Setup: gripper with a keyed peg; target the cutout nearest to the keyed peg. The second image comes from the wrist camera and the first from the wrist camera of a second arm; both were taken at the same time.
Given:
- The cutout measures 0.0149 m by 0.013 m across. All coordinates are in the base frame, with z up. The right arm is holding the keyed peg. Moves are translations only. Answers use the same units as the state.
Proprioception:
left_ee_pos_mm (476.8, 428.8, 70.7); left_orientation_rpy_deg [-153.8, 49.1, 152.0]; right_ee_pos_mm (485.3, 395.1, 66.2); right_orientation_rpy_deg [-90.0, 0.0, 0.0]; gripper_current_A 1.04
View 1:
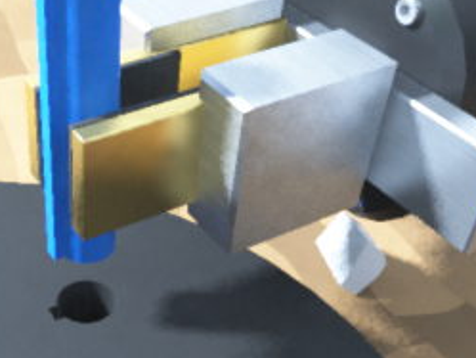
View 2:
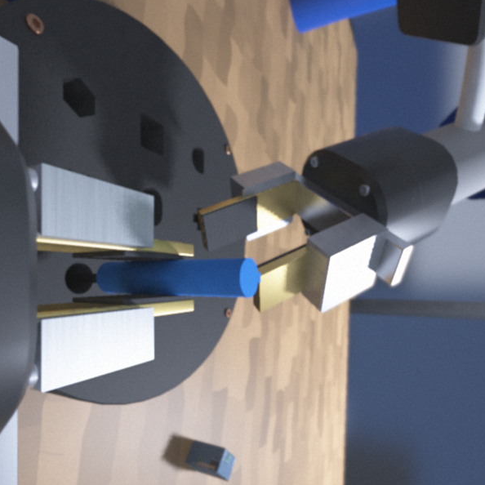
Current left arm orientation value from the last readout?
[-153.8, 49.1, 152.0]
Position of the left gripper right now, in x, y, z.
(476.8, 428.8, 70.7)
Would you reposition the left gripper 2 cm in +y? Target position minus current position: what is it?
(0.0, 20.0, 0.0)
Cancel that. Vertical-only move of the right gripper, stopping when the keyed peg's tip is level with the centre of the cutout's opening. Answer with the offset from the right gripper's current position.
(0.0, 0.0, -17.6)
